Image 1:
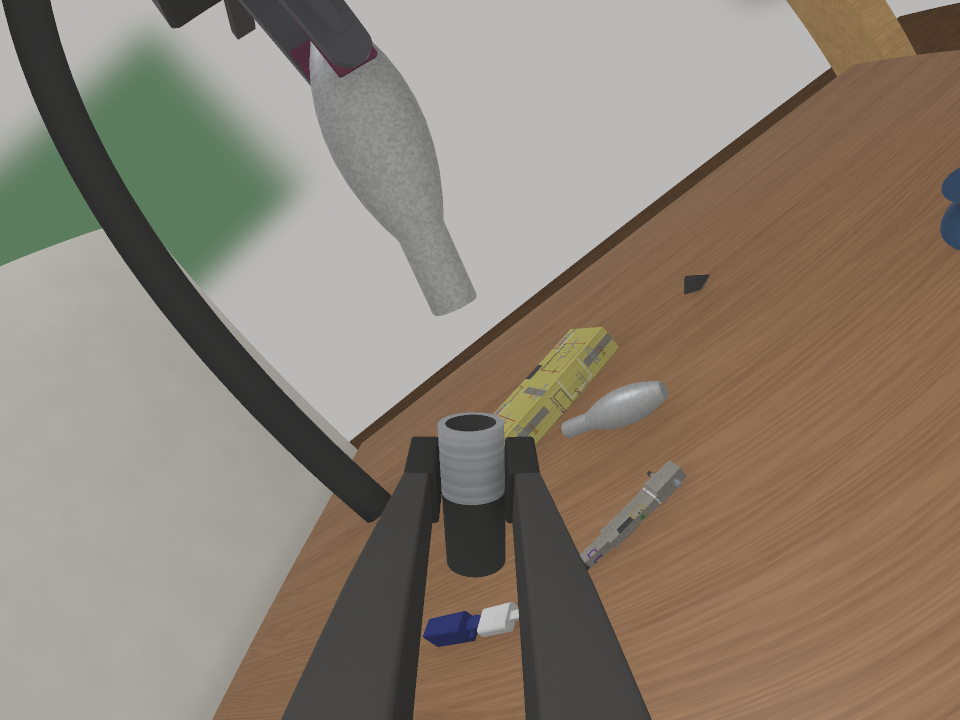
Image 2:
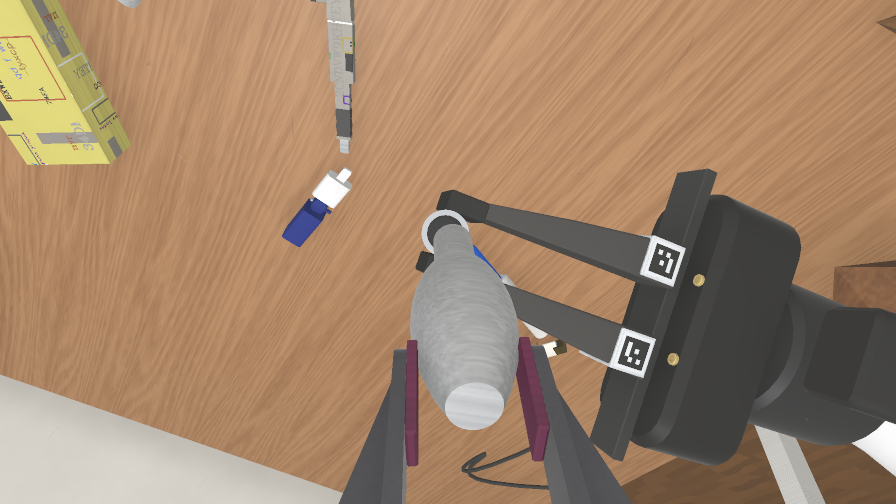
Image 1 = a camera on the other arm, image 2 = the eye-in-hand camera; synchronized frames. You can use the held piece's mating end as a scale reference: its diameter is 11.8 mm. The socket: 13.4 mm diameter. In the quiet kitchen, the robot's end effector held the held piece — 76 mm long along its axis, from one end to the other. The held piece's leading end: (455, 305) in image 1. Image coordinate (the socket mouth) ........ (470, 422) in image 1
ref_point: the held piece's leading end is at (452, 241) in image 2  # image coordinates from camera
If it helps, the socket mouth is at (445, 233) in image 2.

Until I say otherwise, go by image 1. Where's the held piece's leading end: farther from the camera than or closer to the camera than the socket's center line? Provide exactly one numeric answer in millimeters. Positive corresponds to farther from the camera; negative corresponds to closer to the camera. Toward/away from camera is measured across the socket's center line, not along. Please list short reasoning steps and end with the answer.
Leading end at (455, 305), socket at (470, 422)
Gap along the axis ≈ 30.7 mm
Pushed straight in, it lands at (460, 425)
Its miss has a component of 2.2 px closer to the camera
Scale that way ≈ 1.26 px/mm
Offset = 2.2 / 1.26 = 1.7 mm
Answer: -1.7
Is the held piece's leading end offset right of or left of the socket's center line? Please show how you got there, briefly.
Leading end at (455, 305), socket at (470, 422)
Gap along the axis ≈ 30.7 mm
Pushed straight in, it lands at (460, 425)
Its miss has a component of 10.6 px left
Scale that way ≈ 3.85 px/mm
Offset = 10.6 / 3.85 = 2.8 mm
Answer: left
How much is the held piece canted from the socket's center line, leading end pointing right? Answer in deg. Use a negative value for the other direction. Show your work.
Leading end at (455, 305)
50 mm back along its center line: (370, 120)
If it were straight, that would be at (449, 107)
The difference has a component of 77.4 px left
At about 4.14 px/mm, that's 77.4 / 4.14 = 18.7 mm
Its tail end leans asin(18.7 / 50) = 22° that way, so its leading end points right
Answer: +22
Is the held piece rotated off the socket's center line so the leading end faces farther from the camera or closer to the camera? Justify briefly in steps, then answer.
If it were straight, the held piece would be seen about 85° from end-on
It's seen about 79° from end-on
Its tail end leans 85 - 79 = 6° closer to the camera, so its leading end points farther from the camera
Answer: farther
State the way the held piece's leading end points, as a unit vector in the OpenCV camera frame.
[0.40, 0.86, 0.31]
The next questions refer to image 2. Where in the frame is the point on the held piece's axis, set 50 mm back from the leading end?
(463, 327)
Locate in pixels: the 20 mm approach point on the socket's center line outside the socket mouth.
(447, 232)
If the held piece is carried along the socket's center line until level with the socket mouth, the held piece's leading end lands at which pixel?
(447, 242)
